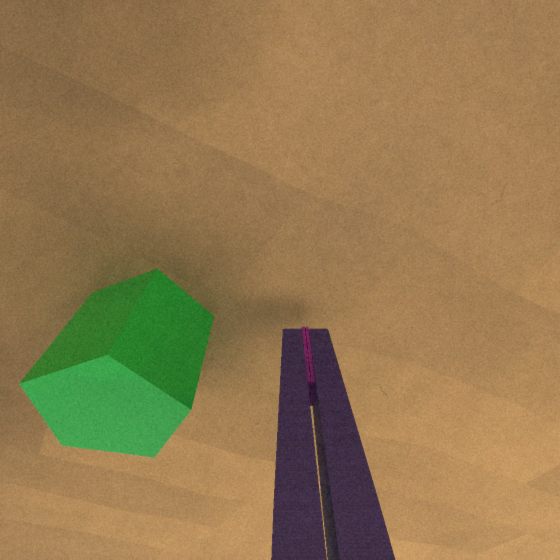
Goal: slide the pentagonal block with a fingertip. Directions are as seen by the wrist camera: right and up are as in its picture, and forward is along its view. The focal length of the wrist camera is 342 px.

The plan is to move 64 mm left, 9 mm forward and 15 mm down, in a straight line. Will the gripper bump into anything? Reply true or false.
true

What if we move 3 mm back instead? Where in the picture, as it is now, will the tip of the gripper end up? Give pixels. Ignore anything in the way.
(304, 339)

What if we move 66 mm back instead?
(332, 404)

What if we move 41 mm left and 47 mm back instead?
(134, 373)
